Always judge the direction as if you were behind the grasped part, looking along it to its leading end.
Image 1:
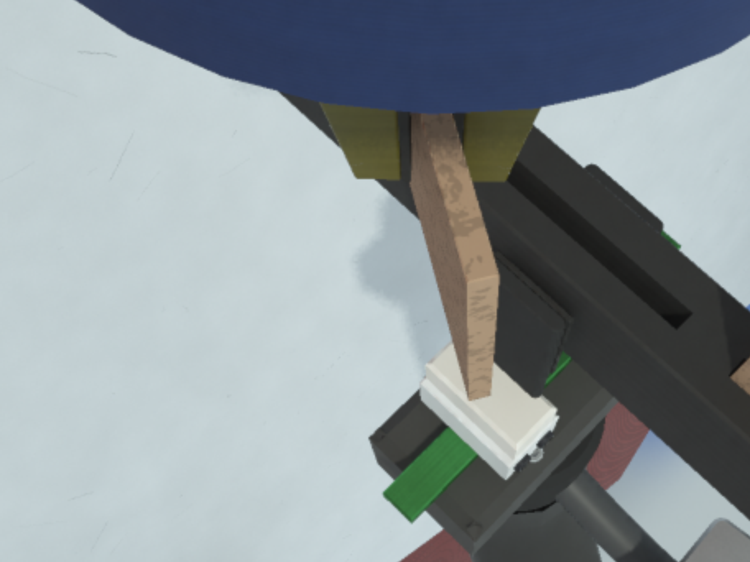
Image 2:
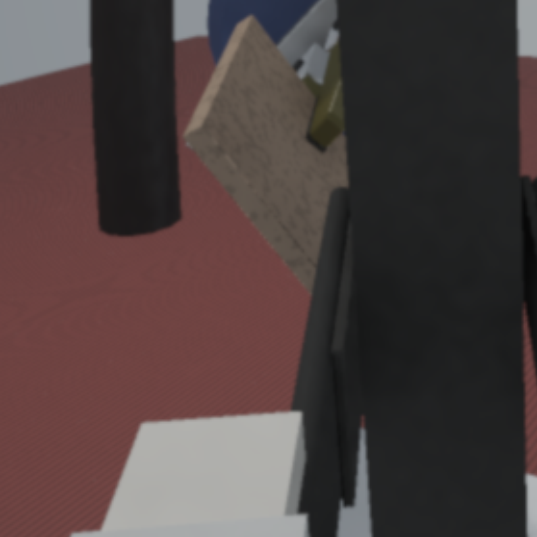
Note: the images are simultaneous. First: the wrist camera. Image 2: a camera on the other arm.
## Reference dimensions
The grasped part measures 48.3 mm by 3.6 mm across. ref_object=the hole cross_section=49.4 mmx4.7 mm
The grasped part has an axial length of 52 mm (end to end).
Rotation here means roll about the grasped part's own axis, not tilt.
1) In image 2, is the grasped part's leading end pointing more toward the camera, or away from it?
toward
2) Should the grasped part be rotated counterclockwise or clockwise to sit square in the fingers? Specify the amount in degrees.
14° clockwise
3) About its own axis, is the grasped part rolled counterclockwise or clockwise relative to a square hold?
counterclockwise
